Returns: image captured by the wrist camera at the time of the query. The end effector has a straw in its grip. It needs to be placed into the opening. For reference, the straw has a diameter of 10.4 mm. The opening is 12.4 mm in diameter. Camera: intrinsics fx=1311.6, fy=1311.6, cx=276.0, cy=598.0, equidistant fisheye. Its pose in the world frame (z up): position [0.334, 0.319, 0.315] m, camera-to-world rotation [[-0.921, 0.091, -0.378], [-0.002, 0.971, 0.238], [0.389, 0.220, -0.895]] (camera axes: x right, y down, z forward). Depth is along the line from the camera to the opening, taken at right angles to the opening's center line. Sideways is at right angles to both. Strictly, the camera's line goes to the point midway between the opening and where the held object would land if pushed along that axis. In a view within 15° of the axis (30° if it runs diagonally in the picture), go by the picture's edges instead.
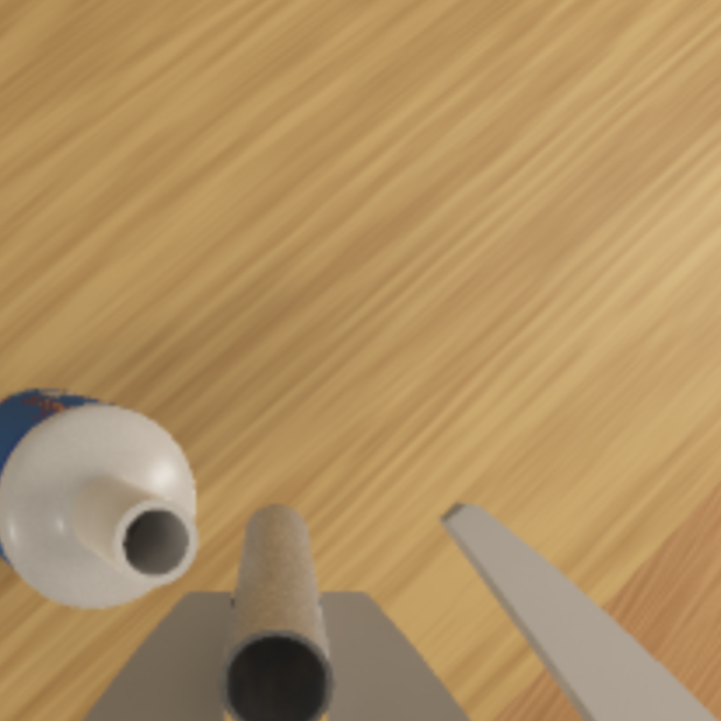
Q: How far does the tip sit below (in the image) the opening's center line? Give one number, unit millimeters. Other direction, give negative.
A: -10.6

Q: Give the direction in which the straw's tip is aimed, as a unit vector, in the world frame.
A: [-0.39, 0.05, -0.92]

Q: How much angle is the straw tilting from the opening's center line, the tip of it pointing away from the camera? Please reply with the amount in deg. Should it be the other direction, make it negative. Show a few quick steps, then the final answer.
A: Tip at [276, 535]
50 mm back along its center line: [276, 590]
If it were straight, that would be at [424, 603]
The difference has a component of 122.6 px closer to the camera
At about 6.76 px/mm, that's 122.6 / 6.76 = 18.1 mm
Its tail end leans asin(18.1 / 50) = 21° that way, so its tip points farther from the camera
=> 21

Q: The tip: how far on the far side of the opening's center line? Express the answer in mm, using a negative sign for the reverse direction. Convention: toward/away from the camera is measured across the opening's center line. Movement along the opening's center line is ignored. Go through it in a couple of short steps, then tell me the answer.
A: Tip at [276, 535], opening at [156, 542]
Gap along the axis ≈ 25.5 mm
Pushed straight in, it lands at [222, 510]
Its miss has a component of 43.9 px farther from the camera
Scale that way ≈ 5.13 px/mm
Offset = 43.9 / 5.13 = 8.6 mm
=> 8.6

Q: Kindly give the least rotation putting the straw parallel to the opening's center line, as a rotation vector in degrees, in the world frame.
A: [-3, -23, 0]

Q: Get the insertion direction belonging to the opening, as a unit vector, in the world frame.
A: [0.00, 0.00, -1.00]

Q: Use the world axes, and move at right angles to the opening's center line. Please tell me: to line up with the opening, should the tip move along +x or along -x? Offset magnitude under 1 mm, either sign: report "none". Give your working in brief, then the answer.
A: Move down in the image ≈ 10.6 mm, along [0.50, 0.87, 0.00]
Move farther from the camera ≈ -8.6 mm, along [-0.87, 0.50, 0.00]
x: 10.6 × 0.5 + -8.6 × -0.87 = 12.8 mm
=> +x

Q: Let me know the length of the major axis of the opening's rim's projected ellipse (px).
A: 69 px

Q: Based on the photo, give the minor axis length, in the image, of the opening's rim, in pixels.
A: 64 px

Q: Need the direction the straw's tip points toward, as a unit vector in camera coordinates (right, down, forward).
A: [0.00, -0.19, 0.98]
